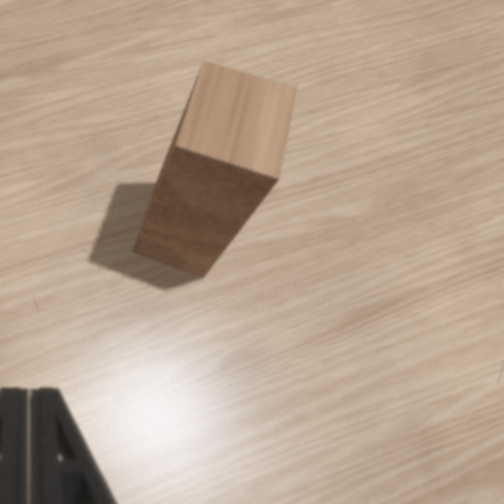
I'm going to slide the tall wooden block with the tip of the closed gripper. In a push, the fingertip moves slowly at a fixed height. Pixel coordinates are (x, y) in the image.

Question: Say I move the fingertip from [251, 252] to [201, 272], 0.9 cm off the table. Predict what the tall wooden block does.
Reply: It slides, and turns clockwise by about 20° (seen from above).
